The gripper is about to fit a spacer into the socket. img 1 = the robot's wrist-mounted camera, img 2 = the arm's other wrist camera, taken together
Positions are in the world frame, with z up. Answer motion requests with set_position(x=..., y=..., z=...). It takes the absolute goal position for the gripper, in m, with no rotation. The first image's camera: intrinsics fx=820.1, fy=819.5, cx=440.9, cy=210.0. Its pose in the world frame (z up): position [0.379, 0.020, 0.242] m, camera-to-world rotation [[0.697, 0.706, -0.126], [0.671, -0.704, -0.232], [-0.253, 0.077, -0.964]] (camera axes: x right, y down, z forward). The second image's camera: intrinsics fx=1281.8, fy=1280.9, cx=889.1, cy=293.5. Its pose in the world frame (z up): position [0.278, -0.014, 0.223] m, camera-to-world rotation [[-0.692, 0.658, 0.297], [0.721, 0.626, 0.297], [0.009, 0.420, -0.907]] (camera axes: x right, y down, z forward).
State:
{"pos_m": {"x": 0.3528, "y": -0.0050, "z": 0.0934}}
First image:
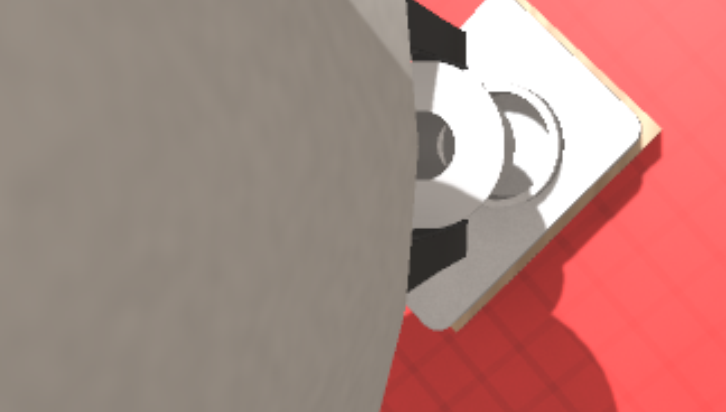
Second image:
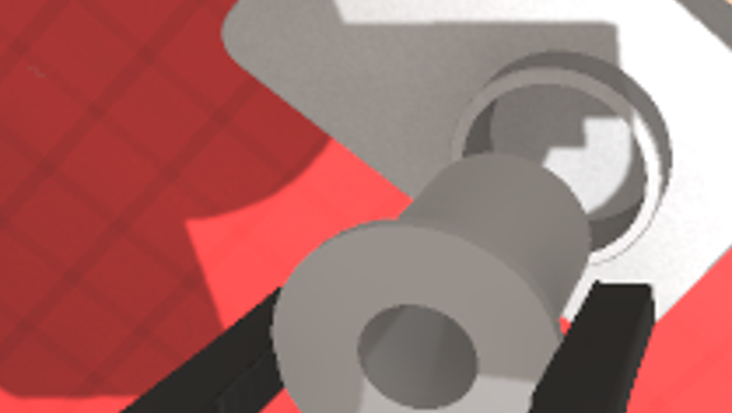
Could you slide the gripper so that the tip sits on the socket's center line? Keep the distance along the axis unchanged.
set_position(x=0.3538, y=-0.0040, z=0.0934)
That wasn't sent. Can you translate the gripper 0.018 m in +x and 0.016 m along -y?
set_position(x=0.3708, y=-0.0210, z=0.0934)
